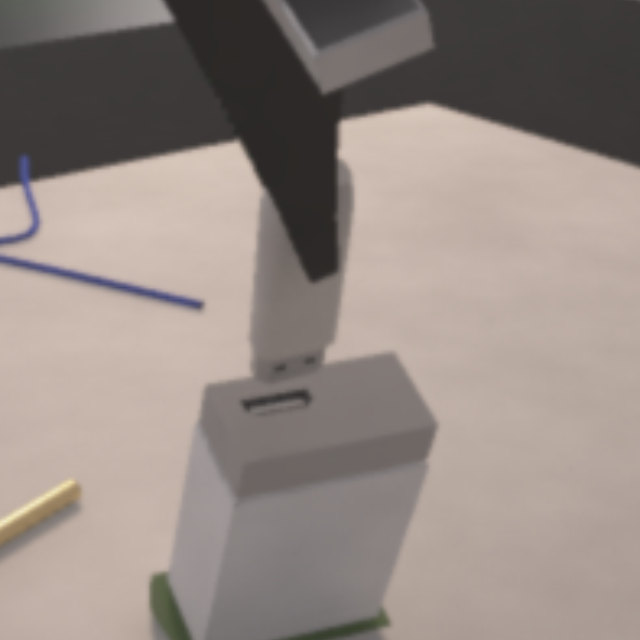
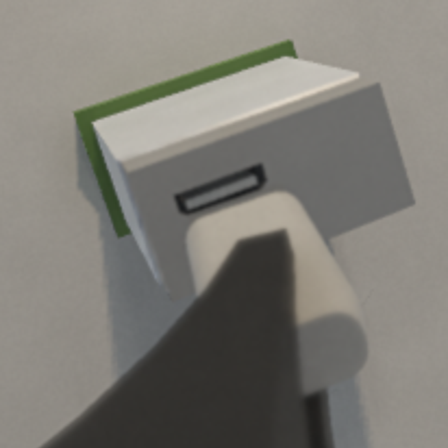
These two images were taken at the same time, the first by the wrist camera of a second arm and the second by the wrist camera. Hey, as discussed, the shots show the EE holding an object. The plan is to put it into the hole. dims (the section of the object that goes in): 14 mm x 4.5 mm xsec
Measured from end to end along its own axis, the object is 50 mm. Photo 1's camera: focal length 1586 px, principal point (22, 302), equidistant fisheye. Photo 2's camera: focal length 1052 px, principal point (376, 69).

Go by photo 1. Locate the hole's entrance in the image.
(278, 403)

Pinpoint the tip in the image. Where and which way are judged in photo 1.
(288, 370)

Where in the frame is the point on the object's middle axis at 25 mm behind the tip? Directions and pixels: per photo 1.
(299, 279)

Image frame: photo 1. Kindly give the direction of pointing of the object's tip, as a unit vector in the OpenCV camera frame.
[0.05, 0.68, 0.74]

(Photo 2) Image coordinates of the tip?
(238, 212)

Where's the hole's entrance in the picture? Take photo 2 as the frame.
(222, 193)

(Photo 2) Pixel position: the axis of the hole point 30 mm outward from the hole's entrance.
(268, 235)

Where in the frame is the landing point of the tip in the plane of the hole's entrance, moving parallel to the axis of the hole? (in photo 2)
(225, 200)

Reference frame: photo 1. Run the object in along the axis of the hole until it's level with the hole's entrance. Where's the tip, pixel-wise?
(280, 407)

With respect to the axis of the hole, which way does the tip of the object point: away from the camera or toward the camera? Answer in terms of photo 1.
Away

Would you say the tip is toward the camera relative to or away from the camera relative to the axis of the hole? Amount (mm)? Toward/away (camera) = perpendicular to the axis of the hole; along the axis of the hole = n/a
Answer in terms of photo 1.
Toward, 1 mm

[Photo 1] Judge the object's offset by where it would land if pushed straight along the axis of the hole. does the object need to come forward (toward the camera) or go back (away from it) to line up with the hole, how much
back, 1 mm

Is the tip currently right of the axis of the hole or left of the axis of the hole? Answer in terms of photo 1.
Right

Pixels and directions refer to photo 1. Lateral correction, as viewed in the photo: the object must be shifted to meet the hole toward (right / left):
Left

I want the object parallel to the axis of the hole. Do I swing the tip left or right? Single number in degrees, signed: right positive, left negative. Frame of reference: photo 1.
-4

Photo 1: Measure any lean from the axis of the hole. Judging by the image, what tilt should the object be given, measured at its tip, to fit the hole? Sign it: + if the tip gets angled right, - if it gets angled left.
-4°

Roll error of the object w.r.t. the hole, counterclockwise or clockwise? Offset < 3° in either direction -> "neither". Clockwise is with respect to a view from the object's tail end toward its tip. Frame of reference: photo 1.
neither

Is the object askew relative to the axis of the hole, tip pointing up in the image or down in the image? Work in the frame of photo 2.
Up

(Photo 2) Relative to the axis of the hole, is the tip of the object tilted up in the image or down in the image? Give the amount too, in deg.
Up, 5°
